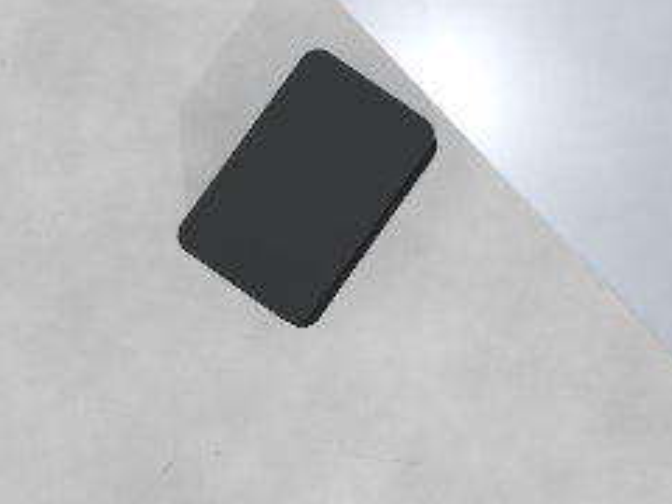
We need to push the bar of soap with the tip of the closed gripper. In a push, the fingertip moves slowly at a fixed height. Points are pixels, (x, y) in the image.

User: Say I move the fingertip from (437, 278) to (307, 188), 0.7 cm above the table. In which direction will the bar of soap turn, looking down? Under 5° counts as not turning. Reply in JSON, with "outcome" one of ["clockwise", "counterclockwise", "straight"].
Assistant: {"outcome": "straight"}
